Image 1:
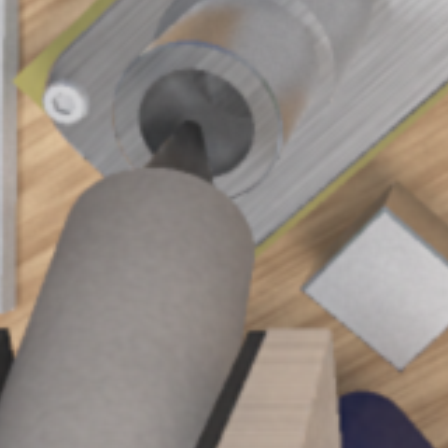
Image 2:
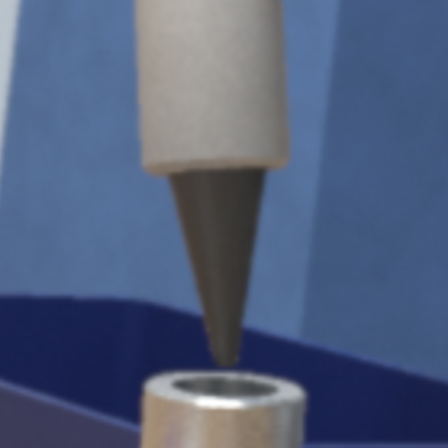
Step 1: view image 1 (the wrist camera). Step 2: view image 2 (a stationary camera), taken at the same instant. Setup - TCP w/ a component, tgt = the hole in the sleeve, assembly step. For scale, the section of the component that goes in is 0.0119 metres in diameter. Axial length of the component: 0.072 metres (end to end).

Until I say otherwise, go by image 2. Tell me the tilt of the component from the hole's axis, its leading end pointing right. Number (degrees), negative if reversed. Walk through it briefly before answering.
Leading end at (226, 366)
30 mm back along its center line: (214, 107)
If it were straight, that would be at (242, 107)
The difference has a component of 28.4 px left
At about 8.53 px/mm, that's 28.4 / 8.53 = 3.3 mm
Its back end leans asin(3.3 / 30) = 6° that way, so its leading end points right
=> 6
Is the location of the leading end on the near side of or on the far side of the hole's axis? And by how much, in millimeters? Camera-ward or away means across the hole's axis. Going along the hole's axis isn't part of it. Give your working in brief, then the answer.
Image 2: leading end at (226, 366), hole at (225, 387)
Image 1: leading end at (190, 130), hole at (196, 124)
Let g be the gap along the axis, d the offset away from image 2's camera, and s the offset to the right in image 2
s ≈ 0.0 mm
In image 2 it looks 2.4 mm out along the axis: 0.98 g + 0.18 d = 2.4
In image 1 it looks -0.1 mm across the axis (right is positive): 0.64 d - 0.77 s = -0.1
Solving: g = 2.5 mm, d = -0.2 mm
=> 0.2 mm to the near side
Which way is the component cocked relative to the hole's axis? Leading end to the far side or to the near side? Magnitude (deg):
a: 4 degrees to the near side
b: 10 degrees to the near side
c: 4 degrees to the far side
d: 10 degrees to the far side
b
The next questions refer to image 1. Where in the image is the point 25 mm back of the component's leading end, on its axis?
(158, 256)
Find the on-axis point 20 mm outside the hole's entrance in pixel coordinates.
(144, 188)
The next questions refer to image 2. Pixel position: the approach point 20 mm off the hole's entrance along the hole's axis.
(235, 214)
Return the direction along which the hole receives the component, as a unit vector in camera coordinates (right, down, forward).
[-0.06, 1.00, 0.00]
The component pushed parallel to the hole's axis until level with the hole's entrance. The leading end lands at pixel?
(225, 387)
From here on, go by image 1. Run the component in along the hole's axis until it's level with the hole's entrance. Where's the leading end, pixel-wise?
(196, 123)
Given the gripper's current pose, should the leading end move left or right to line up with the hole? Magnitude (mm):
0.0 mm
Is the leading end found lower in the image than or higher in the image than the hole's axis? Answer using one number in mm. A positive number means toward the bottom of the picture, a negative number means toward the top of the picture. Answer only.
-0.2
